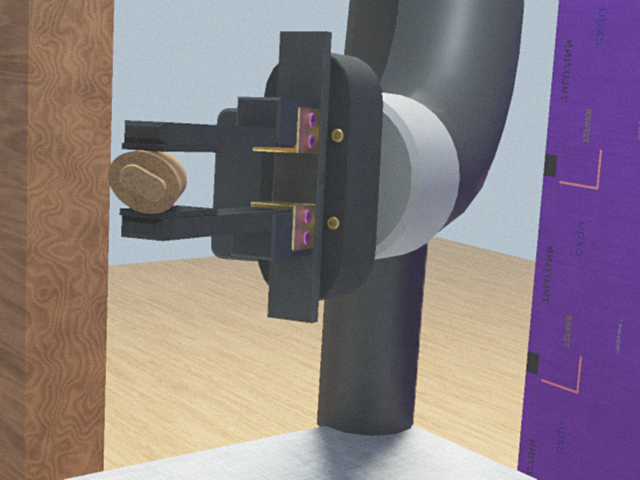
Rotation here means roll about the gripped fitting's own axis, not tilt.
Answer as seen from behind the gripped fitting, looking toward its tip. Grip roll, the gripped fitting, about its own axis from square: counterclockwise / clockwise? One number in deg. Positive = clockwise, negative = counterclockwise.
-28
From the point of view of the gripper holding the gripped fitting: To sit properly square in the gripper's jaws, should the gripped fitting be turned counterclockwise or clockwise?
Clockwise
